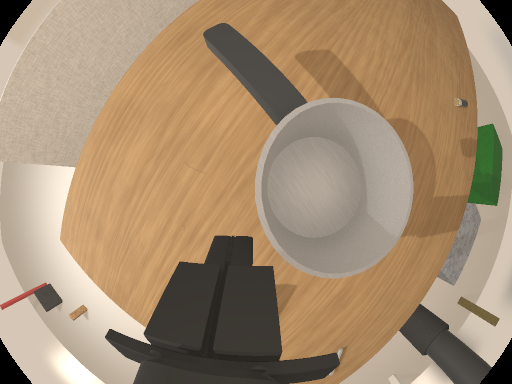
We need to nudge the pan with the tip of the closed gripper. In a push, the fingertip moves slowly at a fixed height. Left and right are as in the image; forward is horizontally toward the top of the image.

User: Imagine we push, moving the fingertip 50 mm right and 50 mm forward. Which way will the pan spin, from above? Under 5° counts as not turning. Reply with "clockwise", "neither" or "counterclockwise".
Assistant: clockwise
